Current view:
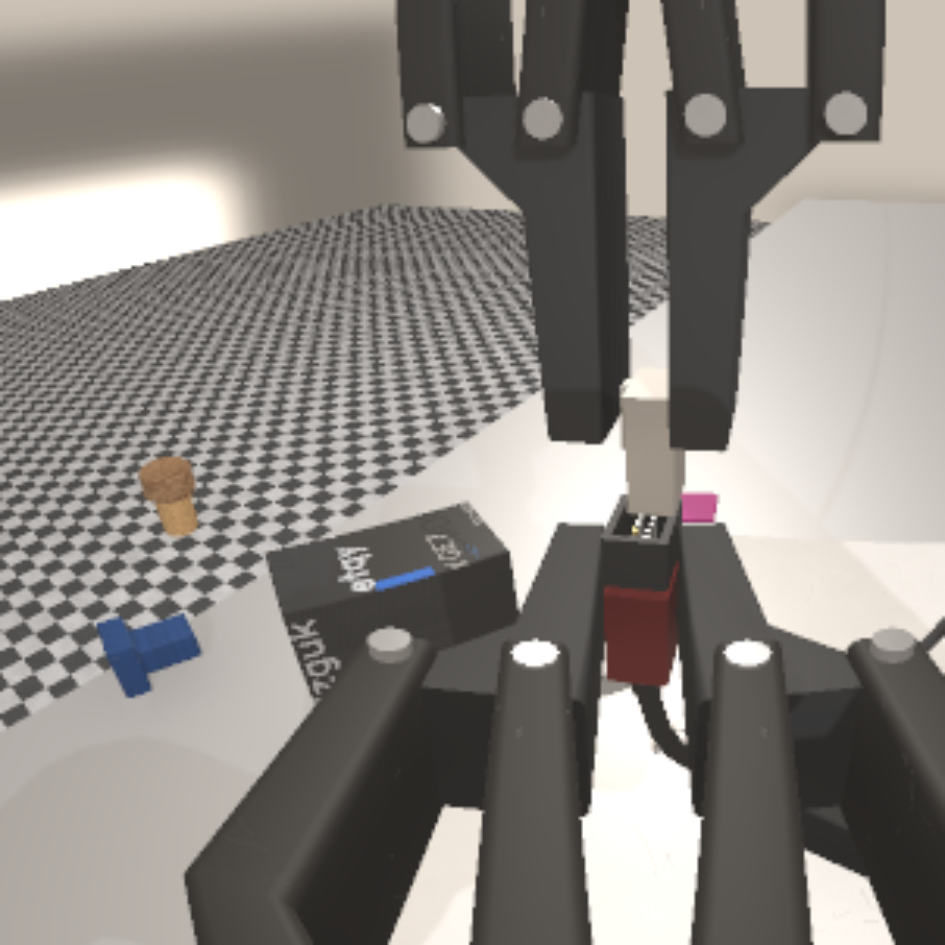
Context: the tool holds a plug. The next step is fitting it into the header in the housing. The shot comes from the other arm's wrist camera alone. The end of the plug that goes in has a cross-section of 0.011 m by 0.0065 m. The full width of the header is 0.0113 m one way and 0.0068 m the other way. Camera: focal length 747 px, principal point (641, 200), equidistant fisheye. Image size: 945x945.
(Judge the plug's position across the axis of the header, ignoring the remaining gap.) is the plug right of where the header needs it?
yes
